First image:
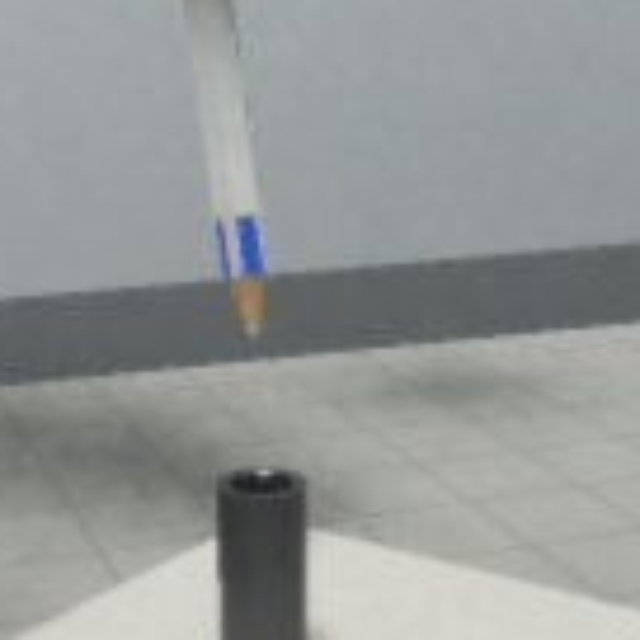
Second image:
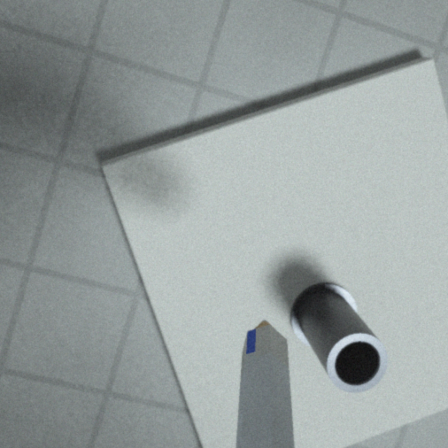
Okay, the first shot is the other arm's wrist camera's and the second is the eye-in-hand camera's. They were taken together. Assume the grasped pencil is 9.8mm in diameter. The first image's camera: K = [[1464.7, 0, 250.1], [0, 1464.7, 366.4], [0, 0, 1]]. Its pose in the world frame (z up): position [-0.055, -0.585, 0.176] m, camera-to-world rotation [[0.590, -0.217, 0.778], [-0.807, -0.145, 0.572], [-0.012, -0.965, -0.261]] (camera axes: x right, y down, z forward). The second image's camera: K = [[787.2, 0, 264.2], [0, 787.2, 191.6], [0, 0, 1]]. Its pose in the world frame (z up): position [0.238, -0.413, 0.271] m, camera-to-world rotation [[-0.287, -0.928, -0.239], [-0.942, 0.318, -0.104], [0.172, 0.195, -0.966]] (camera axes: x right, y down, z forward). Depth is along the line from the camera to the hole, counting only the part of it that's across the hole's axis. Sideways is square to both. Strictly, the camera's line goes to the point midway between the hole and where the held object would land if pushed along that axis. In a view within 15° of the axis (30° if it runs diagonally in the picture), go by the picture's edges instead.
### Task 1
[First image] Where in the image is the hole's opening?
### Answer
(261, 482)
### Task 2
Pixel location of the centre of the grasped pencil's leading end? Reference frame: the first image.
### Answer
(255, 339)
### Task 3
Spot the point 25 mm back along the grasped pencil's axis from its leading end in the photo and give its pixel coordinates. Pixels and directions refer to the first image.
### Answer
(238, 212)
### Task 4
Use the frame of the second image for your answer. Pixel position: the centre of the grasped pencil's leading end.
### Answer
(264, 321)
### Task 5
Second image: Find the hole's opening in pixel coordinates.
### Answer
(357, 363)
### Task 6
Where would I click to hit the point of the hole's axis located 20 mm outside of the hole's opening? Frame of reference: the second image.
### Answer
(382, 398)
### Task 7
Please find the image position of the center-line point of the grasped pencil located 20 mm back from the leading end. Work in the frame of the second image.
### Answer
(264, 360)
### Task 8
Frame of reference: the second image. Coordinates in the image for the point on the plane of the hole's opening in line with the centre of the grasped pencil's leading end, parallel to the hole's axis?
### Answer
(252, 296)
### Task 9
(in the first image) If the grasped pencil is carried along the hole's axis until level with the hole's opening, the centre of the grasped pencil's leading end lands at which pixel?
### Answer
(256, 425)
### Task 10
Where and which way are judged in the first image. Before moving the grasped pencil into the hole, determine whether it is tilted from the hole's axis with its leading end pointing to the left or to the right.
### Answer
Right
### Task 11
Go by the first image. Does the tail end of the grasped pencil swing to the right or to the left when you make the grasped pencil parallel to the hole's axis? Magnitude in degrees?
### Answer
7° right
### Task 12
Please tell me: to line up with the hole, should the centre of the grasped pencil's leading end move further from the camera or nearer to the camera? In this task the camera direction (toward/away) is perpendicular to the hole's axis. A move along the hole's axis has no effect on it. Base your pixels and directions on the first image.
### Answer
Nearer
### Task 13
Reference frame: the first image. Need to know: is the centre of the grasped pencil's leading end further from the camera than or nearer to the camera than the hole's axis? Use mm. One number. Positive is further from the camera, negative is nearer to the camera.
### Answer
33.5
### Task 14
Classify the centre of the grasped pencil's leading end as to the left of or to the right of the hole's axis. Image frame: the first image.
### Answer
Left
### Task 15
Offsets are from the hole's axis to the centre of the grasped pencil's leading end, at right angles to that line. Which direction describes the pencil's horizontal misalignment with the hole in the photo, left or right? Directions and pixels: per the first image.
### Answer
Left
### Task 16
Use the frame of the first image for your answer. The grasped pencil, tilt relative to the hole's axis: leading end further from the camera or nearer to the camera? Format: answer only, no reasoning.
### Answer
Nearer
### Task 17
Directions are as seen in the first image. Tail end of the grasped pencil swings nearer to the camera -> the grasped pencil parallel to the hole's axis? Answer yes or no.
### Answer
Yes
